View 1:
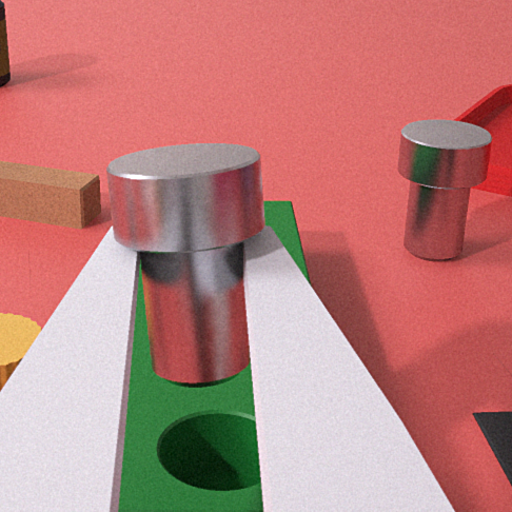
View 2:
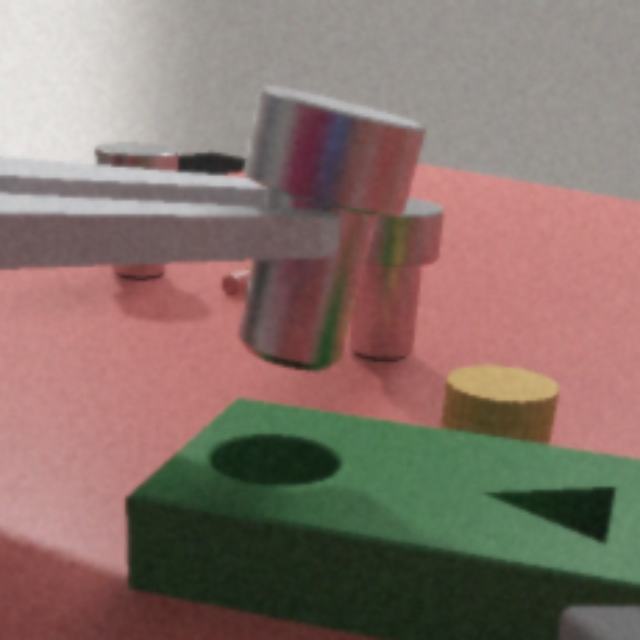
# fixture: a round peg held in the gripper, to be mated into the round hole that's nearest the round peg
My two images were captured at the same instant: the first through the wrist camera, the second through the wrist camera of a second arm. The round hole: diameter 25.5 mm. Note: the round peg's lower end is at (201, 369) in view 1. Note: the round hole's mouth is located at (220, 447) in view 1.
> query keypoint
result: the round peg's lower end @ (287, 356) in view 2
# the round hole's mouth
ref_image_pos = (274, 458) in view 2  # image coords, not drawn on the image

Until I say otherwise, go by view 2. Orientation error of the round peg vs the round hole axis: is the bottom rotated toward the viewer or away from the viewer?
toward
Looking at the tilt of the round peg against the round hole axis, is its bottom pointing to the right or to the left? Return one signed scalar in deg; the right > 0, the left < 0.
-10
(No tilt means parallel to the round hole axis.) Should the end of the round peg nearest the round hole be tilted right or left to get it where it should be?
right
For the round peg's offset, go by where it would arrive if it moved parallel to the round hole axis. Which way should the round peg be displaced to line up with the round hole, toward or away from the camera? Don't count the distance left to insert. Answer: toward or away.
toward
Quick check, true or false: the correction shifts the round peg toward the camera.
True
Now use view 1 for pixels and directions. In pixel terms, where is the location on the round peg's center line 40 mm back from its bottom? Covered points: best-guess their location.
(184, 176)
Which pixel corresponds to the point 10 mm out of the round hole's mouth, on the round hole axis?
(221, 408)
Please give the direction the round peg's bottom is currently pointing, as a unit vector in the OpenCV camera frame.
[0.08, 0.96, 0.27]
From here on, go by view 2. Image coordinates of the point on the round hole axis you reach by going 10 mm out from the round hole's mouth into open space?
(277, 409)
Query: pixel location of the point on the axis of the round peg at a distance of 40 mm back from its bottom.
(338, 127)
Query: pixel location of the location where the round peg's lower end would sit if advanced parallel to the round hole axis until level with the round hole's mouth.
(282, 452)
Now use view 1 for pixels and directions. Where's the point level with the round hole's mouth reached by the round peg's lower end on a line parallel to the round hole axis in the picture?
(201, 446)
